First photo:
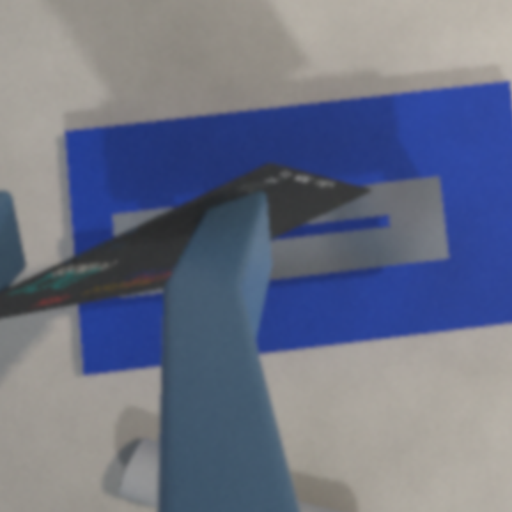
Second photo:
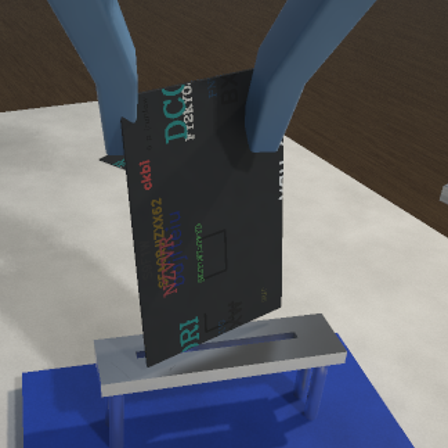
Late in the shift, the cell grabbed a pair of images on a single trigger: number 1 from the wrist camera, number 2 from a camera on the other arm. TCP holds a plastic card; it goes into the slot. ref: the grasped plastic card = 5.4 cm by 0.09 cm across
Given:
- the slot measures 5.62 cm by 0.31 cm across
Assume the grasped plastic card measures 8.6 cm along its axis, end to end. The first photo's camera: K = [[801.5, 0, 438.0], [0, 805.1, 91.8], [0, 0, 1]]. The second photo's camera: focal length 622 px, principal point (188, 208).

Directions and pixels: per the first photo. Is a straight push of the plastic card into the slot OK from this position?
Not yet. Swing the plastic card's rear end 6° right and 5° down in the image, pivoting on its leading end. Twist it 19° clockwise, as seen from its rear end. Then slide it straight in.
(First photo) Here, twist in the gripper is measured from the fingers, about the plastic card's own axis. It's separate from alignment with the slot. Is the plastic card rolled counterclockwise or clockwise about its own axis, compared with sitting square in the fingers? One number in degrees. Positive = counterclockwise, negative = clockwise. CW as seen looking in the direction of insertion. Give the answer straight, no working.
25
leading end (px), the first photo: (272, 237)
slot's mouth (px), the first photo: (278, 233)
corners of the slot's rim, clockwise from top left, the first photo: (166, 240), (388, 214), (390, 226), (167, 253)
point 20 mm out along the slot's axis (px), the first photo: (263, 241)
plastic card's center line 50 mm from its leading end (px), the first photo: (195, 241)
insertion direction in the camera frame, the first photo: [-0.02, 0.08, 1.00]
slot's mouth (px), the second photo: (218, 344)
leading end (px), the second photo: (218, 335)
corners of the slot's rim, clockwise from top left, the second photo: (135, 351), (294, 331), (298, 337), (137, 358)
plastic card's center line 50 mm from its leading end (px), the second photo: (212, 198)
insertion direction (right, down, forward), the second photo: [-0.06, 0.87, 0.49]
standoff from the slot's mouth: 0.45 cm
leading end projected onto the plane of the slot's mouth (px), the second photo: (216, 345)
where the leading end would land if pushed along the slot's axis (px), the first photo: (275, 235)
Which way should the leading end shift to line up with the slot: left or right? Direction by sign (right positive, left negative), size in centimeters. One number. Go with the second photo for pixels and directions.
0.06
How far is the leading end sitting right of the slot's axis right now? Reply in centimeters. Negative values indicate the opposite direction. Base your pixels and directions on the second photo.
-0.06
